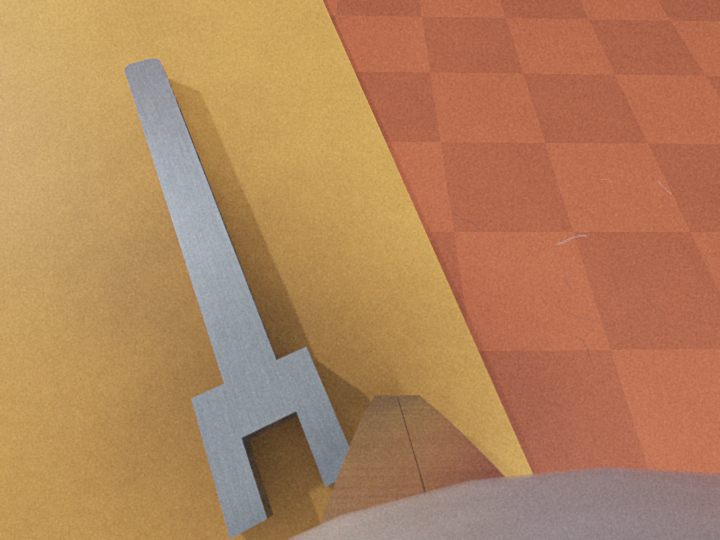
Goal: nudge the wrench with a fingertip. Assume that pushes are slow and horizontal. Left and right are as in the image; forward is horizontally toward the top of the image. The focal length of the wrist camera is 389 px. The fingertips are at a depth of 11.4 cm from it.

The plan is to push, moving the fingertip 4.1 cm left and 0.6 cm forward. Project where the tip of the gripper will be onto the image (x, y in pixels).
(256, 384)

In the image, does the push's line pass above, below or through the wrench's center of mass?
Below it

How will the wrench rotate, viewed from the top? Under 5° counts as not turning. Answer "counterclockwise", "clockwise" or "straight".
clockwise

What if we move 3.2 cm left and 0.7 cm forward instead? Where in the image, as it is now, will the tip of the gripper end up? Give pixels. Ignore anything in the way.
(286, 380)
